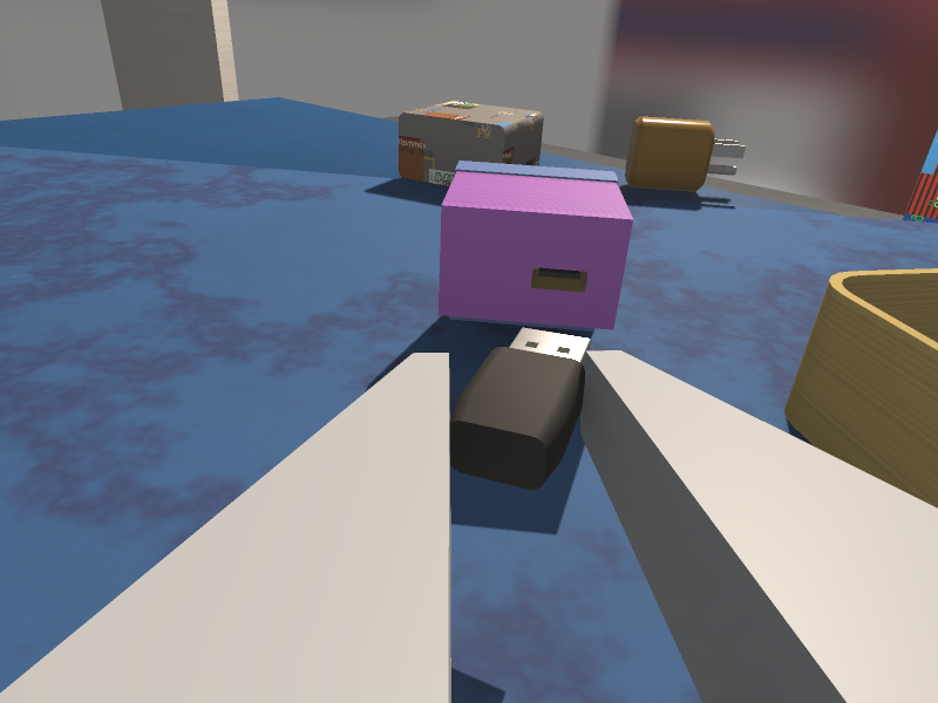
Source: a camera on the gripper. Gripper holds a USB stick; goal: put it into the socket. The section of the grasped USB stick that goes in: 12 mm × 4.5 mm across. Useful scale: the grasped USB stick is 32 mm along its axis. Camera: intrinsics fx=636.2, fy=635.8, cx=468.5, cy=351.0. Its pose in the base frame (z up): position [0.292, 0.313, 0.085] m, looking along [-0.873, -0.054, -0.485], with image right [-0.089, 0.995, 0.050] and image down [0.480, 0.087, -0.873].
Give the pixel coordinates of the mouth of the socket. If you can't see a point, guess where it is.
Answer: (559, 279)

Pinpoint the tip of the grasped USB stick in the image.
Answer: (555, 344)

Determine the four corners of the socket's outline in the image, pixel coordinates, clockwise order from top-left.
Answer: (532, 267), (588, 271), (585, 292), (530, 288)

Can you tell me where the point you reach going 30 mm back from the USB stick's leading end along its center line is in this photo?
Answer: (500, 444)

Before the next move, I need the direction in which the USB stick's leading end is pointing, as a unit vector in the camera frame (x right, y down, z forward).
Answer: [0.35, -0.45, 0.82]

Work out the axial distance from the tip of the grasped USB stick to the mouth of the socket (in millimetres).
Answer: 43 mm

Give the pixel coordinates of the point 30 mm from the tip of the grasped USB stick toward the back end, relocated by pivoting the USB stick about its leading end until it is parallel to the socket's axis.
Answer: (562, 453)

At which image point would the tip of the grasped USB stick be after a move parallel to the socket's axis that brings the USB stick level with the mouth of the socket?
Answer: (549, 256)

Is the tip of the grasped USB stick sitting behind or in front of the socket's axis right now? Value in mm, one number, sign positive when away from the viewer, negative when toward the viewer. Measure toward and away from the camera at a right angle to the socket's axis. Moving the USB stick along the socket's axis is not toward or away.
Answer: -6

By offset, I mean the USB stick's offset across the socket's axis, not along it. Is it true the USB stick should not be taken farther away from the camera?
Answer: No

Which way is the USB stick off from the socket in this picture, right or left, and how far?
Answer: Left, 2 mm

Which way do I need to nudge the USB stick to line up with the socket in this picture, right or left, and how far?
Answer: Right, 2 mm

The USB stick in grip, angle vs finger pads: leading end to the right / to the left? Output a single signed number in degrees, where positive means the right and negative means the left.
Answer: 22

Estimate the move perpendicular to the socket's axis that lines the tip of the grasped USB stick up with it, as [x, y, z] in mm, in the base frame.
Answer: [0.0, 2.8, -5.5]

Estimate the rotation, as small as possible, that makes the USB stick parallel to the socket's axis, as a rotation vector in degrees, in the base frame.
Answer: [0, -1, 15]

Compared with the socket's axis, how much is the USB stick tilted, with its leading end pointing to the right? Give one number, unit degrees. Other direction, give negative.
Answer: 15

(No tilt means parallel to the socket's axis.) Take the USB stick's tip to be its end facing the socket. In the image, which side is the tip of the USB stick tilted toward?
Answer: Right

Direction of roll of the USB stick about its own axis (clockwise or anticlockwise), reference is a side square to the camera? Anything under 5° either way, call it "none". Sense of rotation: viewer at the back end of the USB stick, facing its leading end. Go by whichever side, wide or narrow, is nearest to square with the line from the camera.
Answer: Anticlockwise

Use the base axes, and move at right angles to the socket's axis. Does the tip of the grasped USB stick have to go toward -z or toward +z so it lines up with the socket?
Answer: -z

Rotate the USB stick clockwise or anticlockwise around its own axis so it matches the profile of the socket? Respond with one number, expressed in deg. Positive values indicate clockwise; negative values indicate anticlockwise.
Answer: 3

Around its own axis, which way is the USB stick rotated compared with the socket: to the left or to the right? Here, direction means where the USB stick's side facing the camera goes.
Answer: Left
